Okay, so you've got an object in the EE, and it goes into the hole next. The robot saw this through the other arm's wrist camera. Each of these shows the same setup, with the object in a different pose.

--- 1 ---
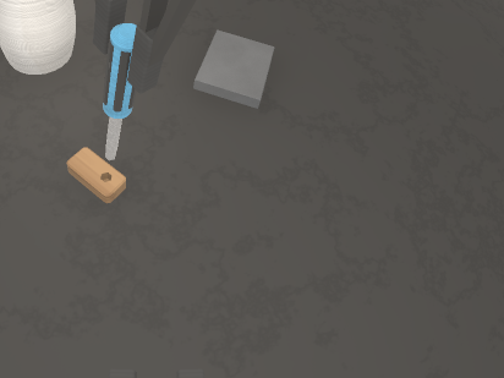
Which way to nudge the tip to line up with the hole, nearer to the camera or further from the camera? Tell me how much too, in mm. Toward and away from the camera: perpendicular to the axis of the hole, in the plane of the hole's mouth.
3 mm nearer
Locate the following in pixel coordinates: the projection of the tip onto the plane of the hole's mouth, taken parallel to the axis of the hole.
x=111, y=172

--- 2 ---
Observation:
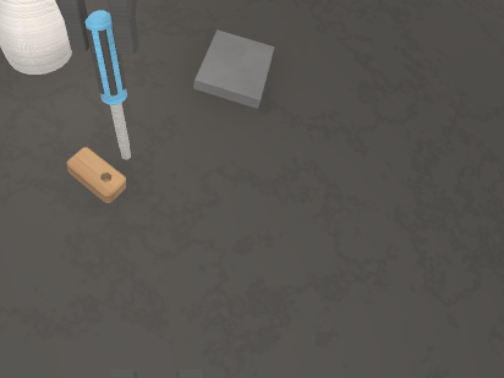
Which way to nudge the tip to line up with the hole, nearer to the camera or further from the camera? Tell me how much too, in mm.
15 mm nearer
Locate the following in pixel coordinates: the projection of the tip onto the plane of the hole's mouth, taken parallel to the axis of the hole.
x=126, y=157

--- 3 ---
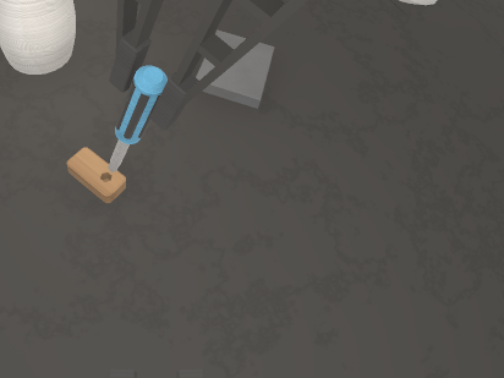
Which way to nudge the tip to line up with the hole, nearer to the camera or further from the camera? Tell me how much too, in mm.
5 mm nearer
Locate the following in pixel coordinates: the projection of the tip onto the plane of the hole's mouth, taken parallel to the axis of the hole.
x=113, y=169

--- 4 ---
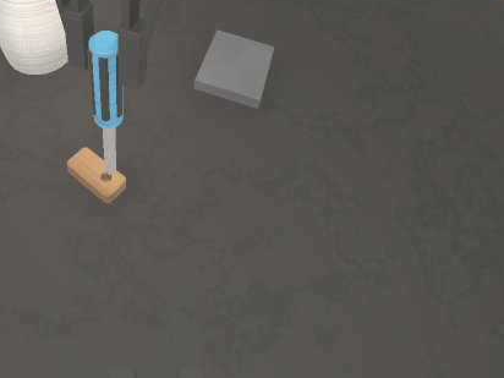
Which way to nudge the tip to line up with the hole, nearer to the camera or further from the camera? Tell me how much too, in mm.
3 mm further
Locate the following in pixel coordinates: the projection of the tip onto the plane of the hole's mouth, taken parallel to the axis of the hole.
x=111, y=180

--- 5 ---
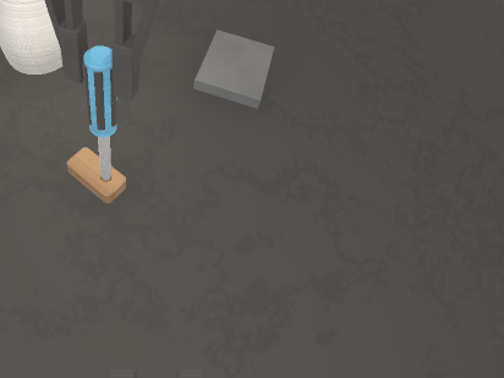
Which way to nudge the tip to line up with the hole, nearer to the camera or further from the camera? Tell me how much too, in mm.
0 mm
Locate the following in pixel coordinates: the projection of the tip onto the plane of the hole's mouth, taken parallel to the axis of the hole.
x=106, y=177

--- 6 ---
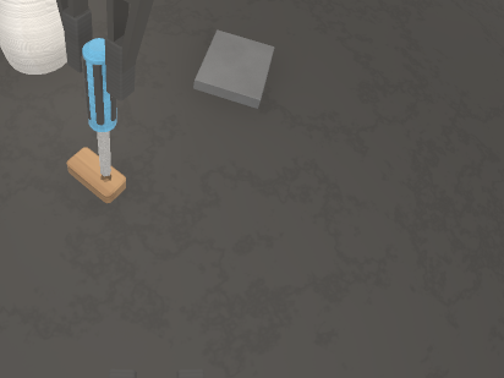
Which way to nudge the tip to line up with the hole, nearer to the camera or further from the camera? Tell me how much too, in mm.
0 mm
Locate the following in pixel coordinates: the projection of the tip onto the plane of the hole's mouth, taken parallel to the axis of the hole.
x=106, y=176

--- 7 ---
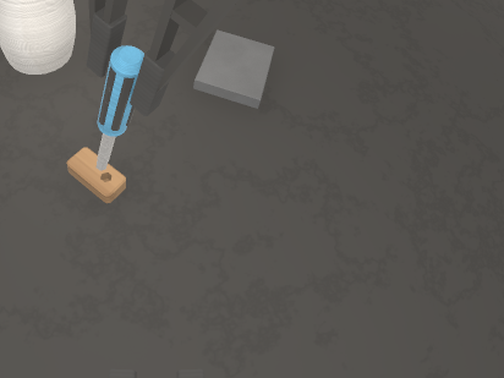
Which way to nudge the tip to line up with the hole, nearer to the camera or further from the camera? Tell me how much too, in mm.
3 mm further
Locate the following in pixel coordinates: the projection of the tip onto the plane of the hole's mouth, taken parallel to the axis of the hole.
x=102, y=181

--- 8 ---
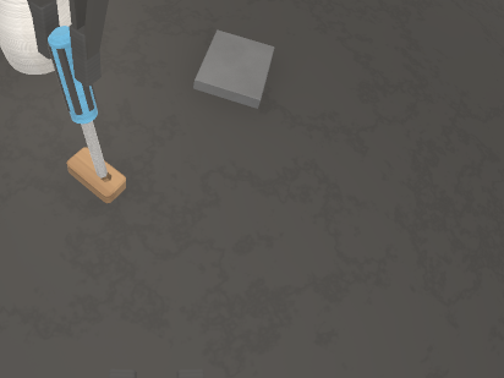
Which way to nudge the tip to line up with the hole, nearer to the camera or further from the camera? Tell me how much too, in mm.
0 mm
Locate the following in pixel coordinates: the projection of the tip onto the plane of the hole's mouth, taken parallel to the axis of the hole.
x=102, y=177
